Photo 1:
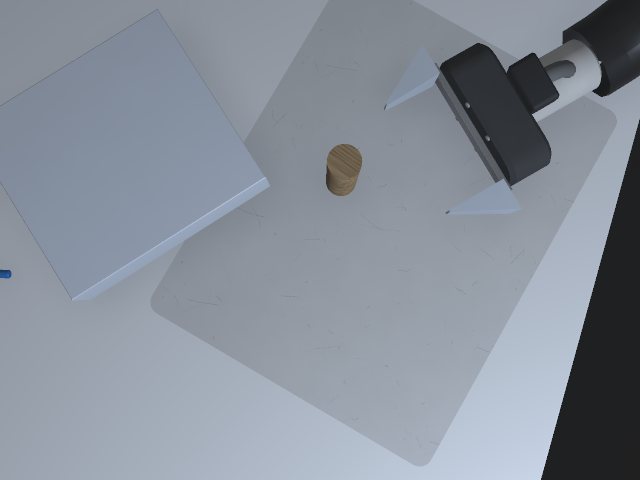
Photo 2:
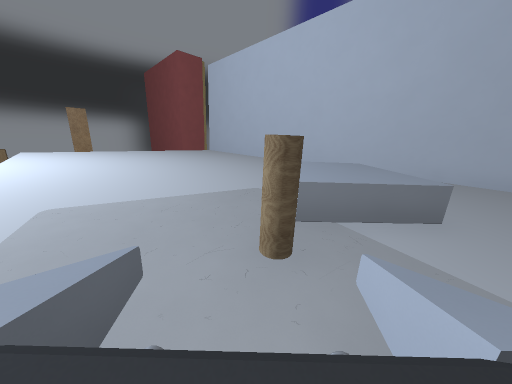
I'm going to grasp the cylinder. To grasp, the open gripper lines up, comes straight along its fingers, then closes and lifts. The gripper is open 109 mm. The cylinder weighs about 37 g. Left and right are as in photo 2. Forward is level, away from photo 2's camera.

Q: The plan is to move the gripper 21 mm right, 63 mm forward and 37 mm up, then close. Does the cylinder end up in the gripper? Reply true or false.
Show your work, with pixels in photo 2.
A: Open fingertips: (210, 168) and (353, 174)
Their height above the table: 69 mm
Way in: clear.
The fingers overlap it by 12 mm from their tips.
Width at the pads: 27 mm
Once gripped, the pads press on it about 10° from head-on.
Weight: about 37 g
Center of mass: (279, 197)
The pads can hold that.
Answer: true
